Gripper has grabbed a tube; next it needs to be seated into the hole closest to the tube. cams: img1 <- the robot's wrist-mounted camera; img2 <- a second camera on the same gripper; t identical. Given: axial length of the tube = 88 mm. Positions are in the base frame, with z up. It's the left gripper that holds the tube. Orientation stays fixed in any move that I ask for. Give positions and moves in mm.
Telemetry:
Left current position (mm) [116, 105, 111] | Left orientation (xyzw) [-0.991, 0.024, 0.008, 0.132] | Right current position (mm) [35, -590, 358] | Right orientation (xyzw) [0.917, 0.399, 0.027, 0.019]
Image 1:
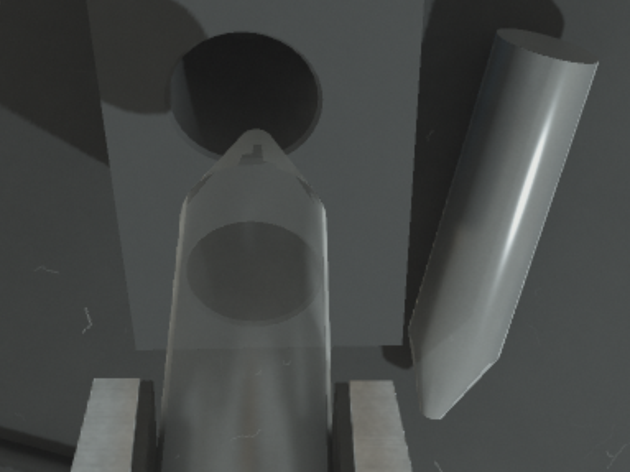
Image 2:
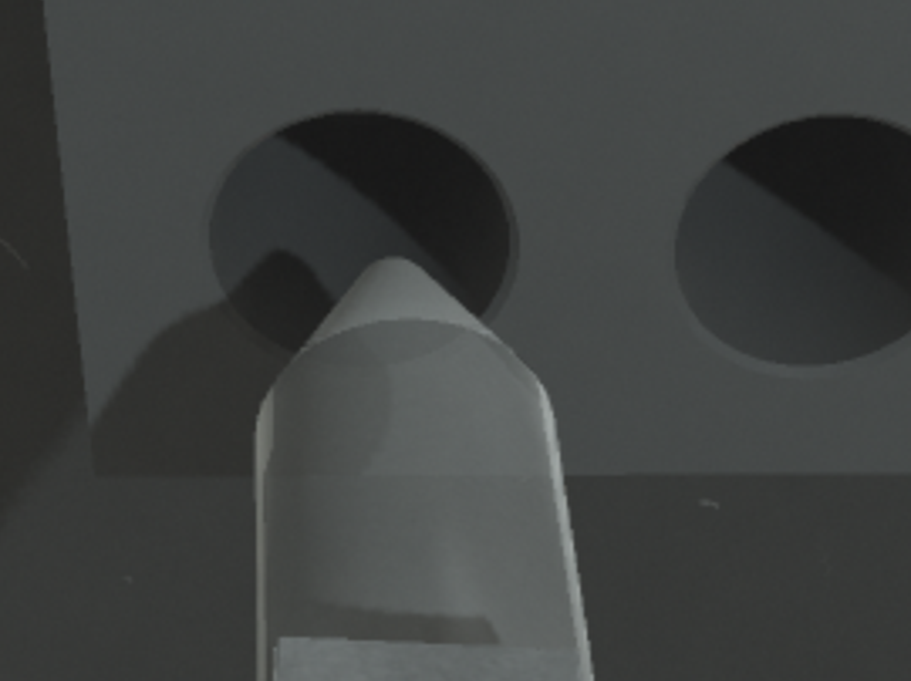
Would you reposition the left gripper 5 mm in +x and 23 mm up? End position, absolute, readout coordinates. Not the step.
[121, 105, 134]
